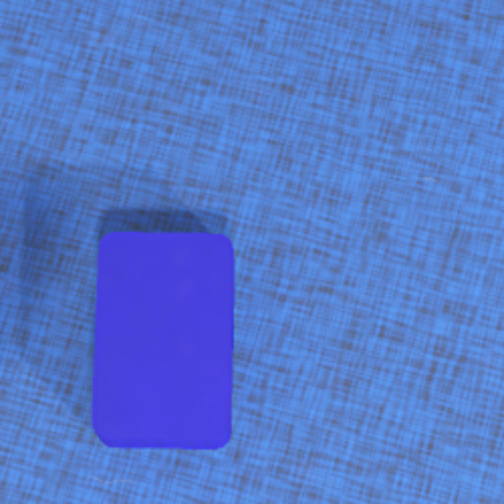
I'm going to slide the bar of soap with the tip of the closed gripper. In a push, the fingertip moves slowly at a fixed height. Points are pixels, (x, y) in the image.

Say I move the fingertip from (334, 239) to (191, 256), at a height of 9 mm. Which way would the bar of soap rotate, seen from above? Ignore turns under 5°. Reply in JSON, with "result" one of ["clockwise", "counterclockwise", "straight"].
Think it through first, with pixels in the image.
In the image, it goes mostly left.
The center of mass is at (165, 341).
The push's line passes above the center of mass.
Pushing left, above the center of mass, turns it counterclockwise.
Answer: {"result": "counterclockwise"}
